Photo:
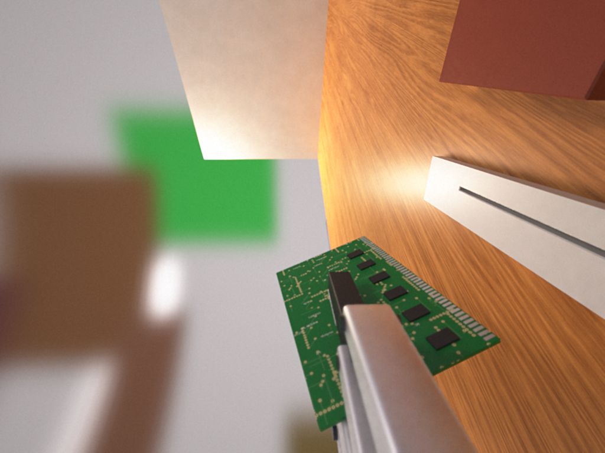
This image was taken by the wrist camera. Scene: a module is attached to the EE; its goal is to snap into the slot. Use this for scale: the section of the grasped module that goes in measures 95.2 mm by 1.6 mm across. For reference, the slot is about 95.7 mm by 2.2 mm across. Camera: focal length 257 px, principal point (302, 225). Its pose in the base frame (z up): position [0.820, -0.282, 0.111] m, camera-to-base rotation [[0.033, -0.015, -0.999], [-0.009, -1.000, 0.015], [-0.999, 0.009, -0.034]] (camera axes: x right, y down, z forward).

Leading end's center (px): (408, 270)
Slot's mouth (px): (522, 216)
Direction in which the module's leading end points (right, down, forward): [0.92, -0.37, 0.10]
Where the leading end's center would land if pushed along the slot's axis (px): (504, 268)
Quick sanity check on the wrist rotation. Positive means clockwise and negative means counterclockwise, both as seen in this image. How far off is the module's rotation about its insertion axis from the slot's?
-4°
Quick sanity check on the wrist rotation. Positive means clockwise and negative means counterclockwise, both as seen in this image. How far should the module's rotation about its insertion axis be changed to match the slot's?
4°
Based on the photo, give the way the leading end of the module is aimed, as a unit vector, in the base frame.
[-0.07, 0.37, -0.93]
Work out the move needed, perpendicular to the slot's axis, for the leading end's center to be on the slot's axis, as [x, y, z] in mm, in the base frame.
[10.5, 25.1, 0.0]
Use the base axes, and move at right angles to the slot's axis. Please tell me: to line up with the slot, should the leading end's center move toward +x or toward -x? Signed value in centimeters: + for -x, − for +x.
-1.05
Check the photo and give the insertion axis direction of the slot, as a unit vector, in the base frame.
[0.00, 0.00, -1.00]
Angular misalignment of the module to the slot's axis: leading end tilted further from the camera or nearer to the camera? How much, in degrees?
3° further
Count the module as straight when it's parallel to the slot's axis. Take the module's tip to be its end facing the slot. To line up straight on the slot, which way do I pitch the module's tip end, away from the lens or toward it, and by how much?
Toward the lens, 3°
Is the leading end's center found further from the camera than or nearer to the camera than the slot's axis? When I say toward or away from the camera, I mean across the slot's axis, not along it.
Further
